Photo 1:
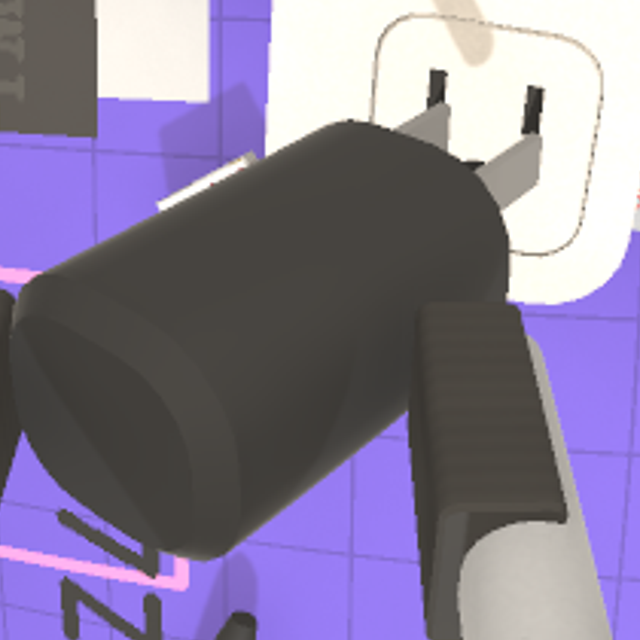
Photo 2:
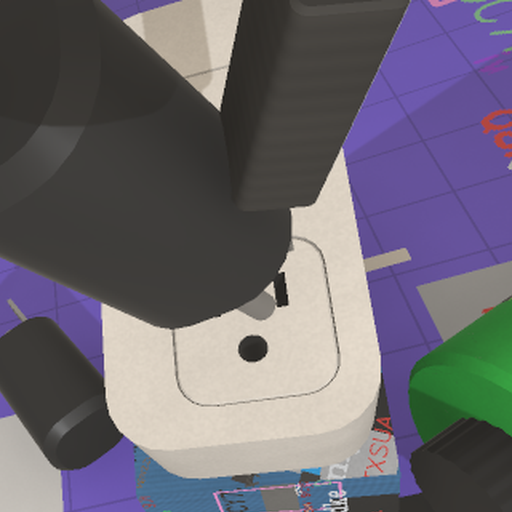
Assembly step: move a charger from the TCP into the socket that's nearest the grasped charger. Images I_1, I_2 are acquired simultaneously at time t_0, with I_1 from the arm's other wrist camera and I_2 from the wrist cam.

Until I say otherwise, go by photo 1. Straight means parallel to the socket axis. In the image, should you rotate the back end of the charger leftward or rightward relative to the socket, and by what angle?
Rightward, 21°

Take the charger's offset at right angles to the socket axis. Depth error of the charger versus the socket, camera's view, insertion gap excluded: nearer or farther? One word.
nearer

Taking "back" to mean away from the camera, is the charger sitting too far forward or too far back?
too far forward

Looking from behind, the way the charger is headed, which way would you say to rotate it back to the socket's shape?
Clockwise.

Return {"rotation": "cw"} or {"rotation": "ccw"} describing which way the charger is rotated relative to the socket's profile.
{"rotation": "ccw"}

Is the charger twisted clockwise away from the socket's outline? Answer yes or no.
No

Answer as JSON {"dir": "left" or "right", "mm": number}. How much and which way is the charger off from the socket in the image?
{"dir": "right", "mm": 2.8}

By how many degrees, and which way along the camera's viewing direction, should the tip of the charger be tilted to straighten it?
7° away from the camera

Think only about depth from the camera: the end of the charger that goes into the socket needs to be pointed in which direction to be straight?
Away from the camera
